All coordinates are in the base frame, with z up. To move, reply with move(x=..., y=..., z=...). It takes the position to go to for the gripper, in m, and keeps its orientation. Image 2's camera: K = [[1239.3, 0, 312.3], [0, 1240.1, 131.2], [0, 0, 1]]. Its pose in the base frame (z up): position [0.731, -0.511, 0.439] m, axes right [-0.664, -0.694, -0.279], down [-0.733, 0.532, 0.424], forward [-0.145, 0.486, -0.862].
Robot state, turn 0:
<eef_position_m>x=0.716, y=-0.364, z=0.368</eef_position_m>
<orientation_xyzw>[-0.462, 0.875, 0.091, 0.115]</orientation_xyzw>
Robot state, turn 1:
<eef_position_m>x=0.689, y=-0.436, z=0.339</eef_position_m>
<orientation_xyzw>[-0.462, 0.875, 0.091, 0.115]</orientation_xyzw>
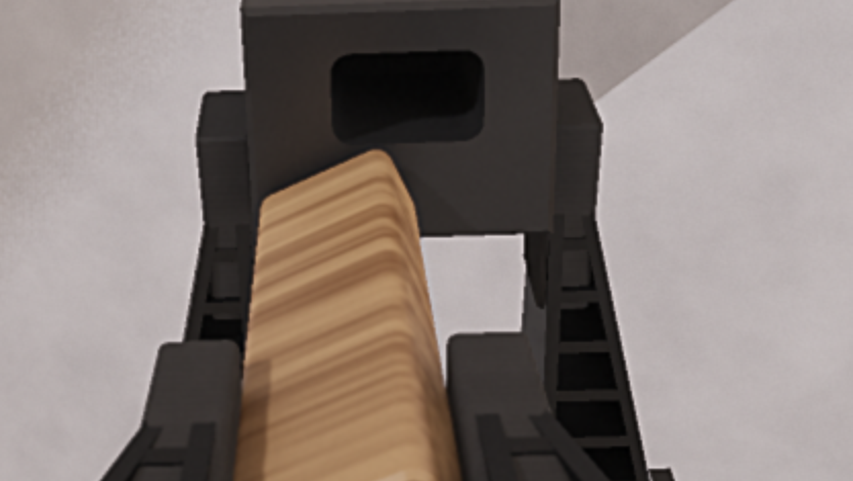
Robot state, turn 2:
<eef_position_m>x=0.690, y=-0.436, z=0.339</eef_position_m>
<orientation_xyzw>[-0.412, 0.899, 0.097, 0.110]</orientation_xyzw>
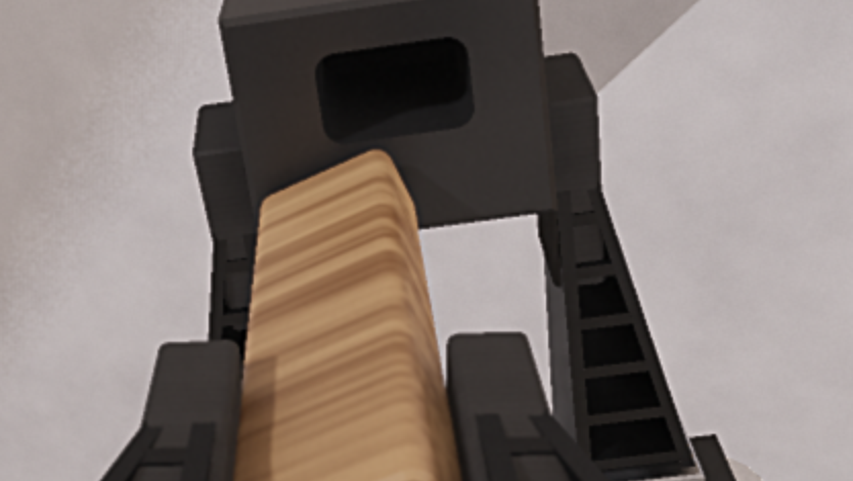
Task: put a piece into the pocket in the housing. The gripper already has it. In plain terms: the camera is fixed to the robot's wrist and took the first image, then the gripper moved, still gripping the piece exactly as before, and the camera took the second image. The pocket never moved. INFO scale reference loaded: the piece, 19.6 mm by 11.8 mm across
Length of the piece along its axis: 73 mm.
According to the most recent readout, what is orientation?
[-0.412, 0.899, 0.097, 0.110]
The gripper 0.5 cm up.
move(x=0.690, y=-0.436, z=0.344)
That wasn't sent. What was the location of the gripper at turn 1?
x=0.689, y=-0.436, z=0.339
